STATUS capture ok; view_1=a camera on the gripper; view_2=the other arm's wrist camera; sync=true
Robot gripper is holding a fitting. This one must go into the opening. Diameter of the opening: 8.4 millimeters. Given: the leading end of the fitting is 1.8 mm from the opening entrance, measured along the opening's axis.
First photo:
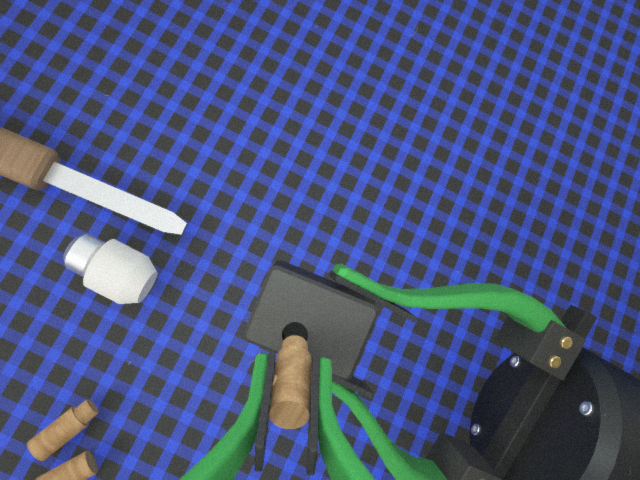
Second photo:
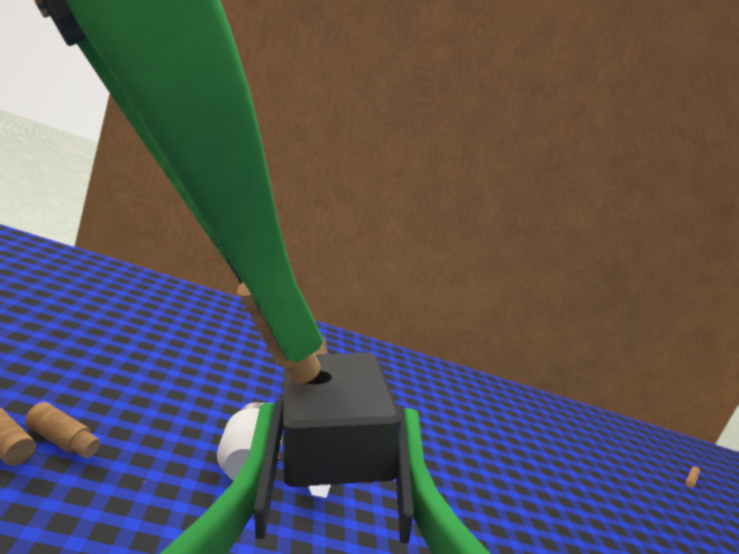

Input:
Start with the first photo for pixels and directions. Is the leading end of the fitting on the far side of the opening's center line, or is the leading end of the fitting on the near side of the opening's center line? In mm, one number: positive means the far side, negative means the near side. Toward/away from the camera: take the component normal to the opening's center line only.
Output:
2.6
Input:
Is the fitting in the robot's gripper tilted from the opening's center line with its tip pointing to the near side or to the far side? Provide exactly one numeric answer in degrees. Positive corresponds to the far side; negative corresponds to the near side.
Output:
-25
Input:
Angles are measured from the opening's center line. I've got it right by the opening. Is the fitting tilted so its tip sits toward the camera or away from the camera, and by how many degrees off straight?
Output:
Tip toward the camera, 25°
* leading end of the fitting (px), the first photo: (295, 344)
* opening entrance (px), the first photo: (294, 335)
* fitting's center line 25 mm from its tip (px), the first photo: (289, 407)
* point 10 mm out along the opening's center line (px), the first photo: (293, 343)
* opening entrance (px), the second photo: (315, 377)
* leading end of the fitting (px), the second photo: (306, 373)
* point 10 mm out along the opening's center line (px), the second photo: (315, 340)
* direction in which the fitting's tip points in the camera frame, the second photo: [0.34, 0.82, 0.45]
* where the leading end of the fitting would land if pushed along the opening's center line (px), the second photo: (306, 379)
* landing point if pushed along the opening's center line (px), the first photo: (295, 343)
